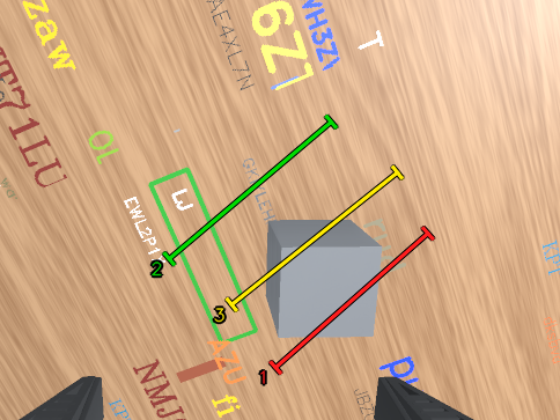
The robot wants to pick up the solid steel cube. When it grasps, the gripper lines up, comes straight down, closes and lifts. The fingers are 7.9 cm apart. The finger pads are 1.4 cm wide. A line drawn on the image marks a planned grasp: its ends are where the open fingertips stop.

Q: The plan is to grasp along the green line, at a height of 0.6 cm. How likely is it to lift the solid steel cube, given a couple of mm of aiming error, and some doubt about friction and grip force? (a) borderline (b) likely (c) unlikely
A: c
